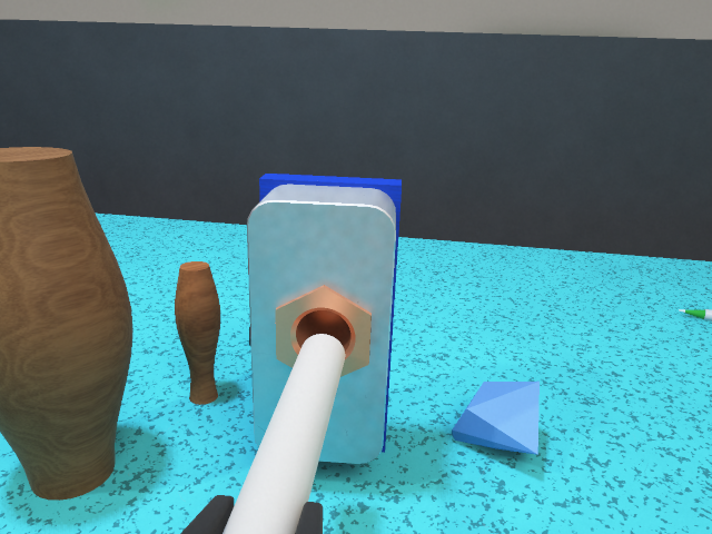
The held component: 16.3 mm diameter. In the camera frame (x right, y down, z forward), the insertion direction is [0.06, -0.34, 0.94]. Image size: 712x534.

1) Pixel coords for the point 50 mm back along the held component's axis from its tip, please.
[293, 440]
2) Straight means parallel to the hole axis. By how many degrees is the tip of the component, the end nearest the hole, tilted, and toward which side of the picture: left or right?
2° to the right
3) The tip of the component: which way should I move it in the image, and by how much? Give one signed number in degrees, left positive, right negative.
2°
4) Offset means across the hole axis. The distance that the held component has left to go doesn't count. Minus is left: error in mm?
1.6 mm
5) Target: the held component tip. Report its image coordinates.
[323, 354]
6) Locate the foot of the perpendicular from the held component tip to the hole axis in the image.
[320, 345]
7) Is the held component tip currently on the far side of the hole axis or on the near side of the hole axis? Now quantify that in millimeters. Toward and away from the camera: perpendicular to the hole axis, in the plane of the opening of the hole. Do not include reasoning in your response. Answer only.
far side, 3.4 mm
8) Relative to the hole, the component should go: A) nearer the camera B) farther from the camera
A
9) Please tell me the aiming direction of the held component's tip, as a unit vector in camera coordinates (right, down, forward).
[0.10, -0.33, 0.94]
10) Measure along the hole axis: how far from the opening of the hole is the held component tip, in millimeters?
5.7 mm
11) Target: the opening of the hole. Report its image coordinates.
[322, 337]
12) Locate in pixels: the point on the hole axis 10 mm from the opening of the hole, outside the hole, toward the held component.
[319, 350]
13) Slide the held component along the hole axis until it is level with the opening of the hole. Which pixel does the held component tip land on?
[324, 346]
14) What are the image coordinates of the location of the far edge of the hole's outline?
[316, 361]
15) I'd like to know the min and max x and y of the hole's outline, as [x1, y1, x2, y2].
[295, 312, 350, 362]
